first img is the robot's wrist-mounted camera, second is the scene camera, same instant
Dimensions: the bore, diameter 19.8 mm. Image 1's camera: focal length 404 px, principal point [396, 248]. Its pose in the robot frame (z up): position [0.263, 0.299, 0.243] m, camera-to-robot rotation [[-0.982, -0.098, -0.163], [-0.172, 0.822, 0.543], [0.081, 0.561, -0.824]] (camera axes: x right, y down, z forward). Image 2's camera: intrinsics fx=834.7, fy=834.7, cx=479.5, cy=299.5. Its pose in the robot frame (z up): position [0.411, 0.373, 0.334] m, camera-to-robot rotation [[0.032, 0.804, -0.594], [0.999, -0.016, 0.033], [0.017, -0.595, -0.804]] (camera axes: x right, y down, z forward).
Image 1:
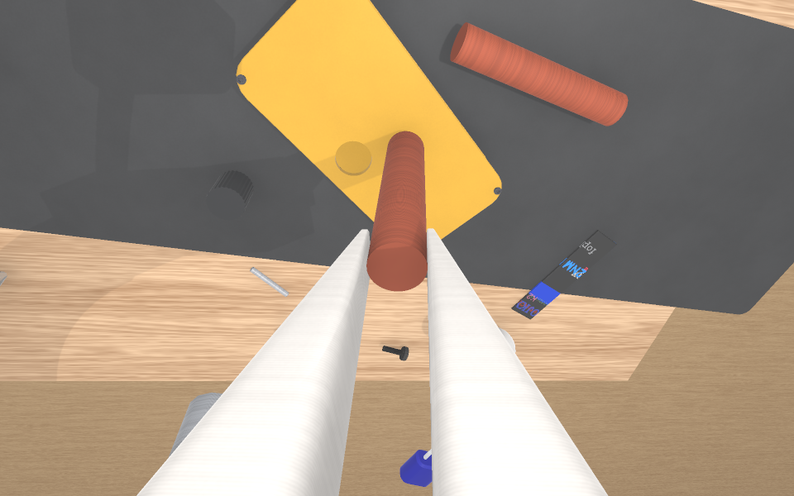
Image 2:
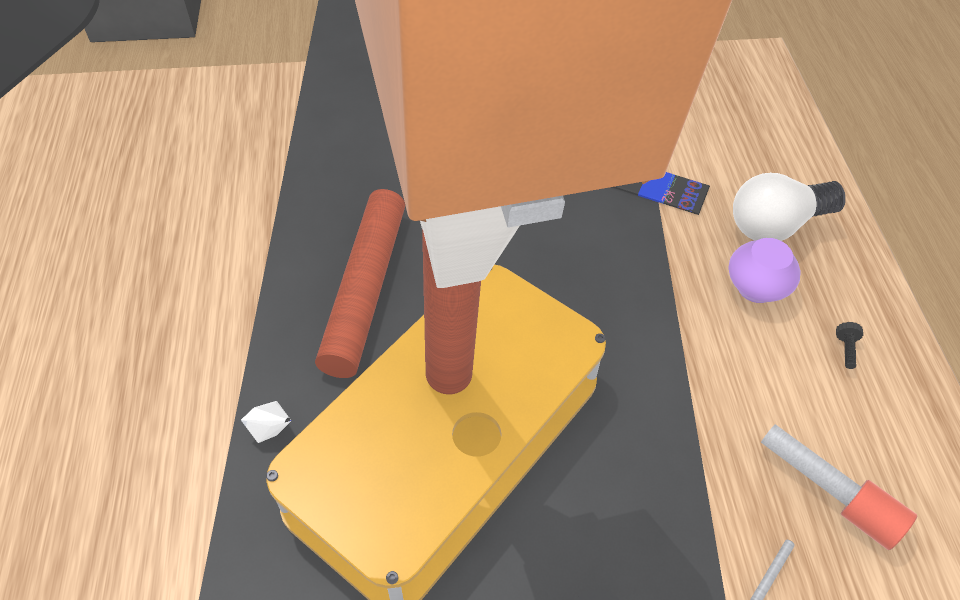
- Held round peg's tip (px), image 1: [405, 149]
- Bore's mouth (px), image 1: [353, 158]
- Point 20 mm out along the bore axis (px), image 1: [353, 174]
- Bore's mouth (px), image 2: [476, 434]
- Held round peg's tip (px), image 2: [448, 372]
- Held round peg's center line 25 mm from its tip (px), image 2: [449, 346]
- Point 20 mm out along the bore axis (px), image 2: [477, 409]
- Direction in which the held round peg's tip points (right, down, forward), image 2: [-0.05, 0.49, 0.87]
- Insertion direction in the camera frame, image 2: [-0.02, 0.59, 0.80]
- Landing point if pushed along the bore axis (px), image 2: [449, 377]
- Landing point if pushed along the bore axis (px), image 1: [405, 146]
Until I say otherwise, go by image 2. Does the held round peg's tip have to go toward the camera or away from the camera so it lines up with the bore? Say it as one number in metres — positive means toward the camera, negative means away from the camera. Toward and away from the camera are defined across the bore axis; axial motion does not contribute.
0.0262
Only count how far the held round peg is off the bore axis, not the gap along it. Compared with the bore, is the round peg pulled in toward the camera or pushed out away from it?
Pushed out
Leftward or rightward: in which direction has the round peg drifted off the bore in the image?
Leftward
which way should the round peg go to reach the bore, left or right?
right
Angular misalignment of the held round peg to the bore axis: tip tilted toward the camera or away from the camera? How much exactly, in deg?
7° away
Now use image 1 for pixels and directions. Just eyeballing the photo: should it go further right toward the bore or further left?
It should go further left.
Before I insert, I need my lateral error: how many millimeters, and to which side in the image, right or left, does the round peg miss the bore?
28.4 mm, right
